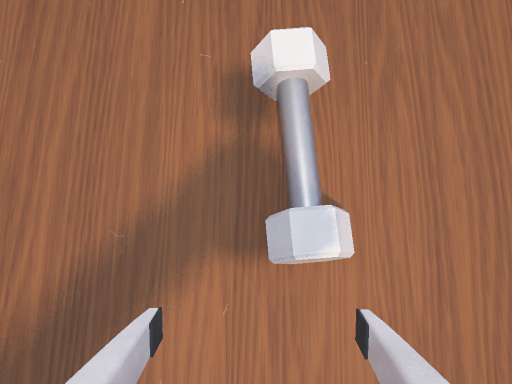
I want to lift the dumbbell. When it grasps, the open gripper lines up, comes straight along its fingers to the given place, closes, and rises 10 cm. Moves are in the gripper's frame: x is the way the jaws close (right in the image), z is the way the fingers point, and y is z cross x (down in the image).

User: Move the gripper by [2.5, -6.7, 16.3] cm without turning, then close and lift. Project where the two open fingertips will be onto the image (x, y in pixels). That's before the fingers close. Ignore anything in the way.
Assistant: [245, 144] and [340, 144]

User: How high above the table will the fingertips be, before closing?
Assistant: 2.1 cm

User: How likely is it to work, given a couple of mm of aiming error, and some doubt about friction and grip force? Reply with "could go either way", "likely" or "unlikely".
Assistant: likely
